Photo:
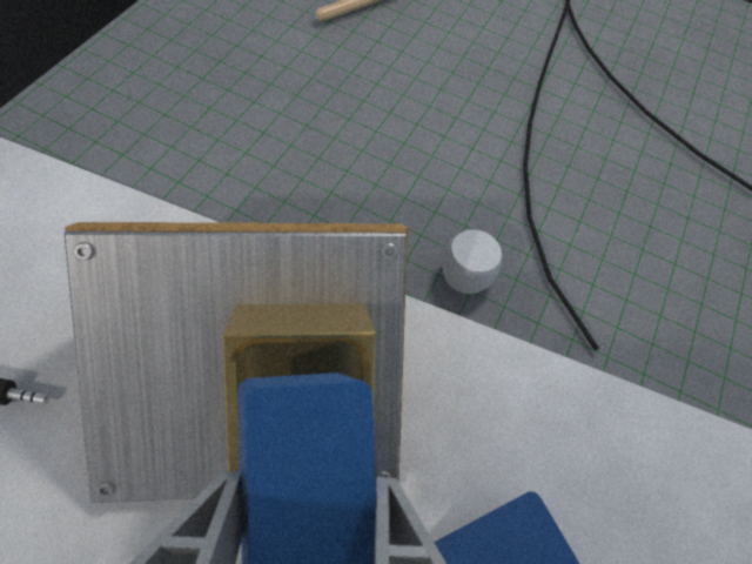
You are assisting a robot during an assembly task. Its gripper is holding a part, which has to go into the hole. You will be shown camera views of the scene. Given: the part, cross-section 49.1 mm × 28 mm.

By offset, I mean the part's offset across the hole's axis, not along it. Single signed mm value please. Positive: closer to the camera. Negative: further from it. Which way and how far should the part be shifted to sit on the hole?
1
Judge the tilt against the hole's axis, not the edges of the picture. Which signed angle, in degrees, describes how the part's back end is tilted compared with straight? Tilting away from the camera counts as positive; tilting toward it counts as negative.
-17°
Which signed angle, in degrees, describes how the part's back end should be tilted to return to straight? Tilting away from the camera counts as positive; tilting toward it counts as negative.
+17°
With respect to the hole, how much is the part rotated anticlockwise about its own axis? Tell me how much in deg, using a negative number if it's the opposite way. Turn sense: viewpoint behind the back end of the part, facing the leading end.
0
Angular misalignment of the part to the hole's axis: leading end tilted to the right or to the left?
left
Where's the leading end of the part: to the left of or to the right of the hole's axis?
left
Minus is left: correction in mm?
1 mm
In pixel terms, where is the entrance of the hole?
[300, 439]
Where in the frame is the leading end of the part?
[296, 473]
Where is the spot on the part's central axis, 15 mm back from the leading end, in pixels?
[307, 489]
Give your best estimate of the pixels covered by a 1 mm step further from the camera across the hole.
3.3
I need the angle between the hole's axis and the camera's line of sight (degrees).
28
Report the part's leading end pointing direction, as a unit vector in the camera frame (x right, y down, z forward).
[-0.29, 0.07, 0.96]
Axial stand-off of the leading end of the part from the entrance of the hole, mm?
16 mm
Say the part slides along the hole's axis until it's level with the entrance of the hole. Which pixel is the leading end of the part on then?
[297, 442]
